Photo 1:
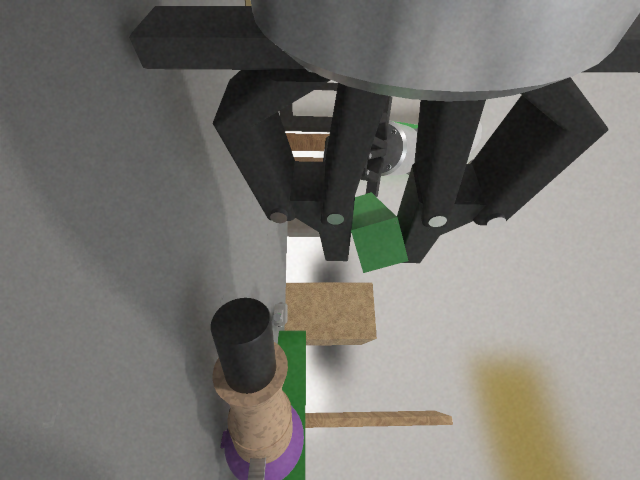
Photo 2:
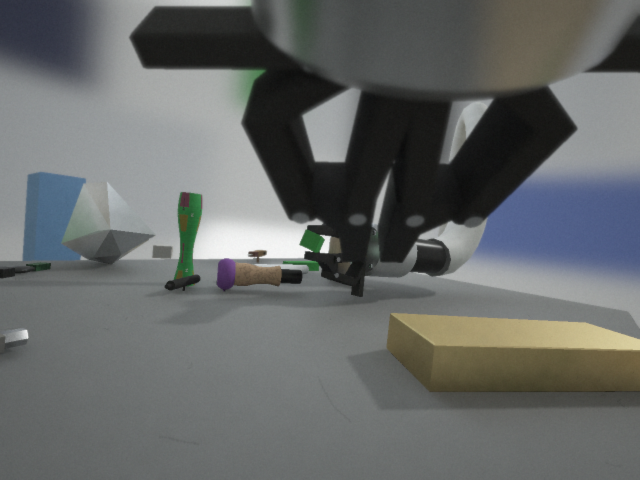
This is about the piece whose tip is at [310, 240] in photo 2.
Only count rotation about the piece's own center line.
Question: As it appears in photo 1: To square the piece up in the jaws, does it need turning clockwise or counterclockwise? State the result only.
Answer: Clockwise

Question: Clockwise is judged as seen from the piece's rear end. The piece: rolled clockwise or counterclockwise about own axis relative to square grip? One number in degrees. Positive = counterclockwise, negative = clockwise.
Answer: 18

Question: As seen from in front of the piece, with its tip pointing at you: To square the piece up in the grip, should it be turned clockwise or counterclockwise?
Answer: Counterclockwise

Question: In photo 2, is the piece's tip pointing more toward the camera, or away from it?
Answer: Toward

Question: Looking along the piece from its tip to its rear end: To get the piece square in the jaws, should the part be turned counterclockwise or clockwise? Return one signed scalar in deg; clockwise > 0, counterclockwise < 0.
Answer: -18
